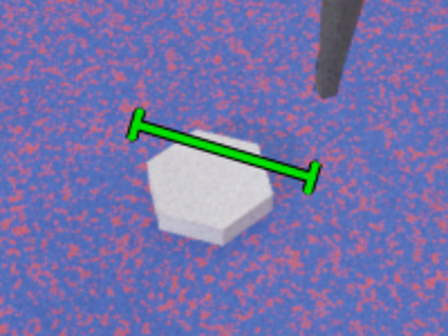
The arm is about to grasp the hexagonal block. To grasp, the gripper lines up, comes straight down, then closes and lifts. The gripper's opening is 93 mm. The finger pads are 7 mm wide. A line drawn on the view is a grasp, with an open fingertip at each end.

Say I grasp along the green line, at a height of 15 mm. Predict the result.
The fingers miss it, and close on air.
